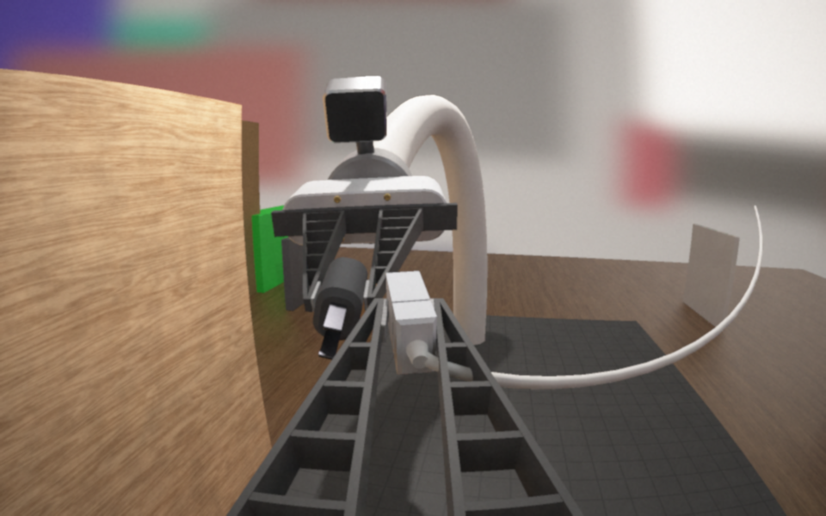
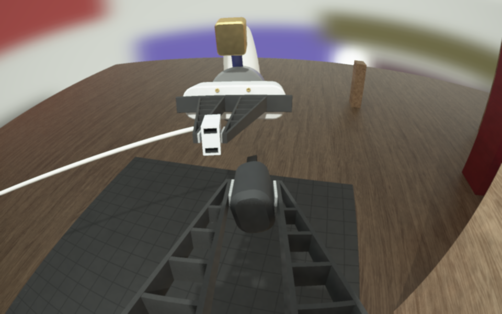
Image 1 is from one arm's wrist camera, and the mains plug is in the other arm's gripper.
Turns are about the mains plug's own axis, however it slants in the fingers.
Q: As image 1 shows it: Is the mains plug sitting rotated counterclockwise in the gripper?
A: no

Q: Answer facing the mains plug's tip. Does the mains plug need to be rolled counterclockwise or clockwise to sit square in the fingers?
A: counterclockwise

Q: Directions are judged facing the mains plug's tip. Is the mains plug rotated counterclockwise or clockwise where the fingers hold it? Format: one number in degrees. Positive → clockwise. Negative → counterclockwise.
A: 16

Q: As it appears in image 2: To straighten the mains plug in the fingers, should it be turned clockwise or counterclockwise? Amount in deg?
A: 16° clockwise
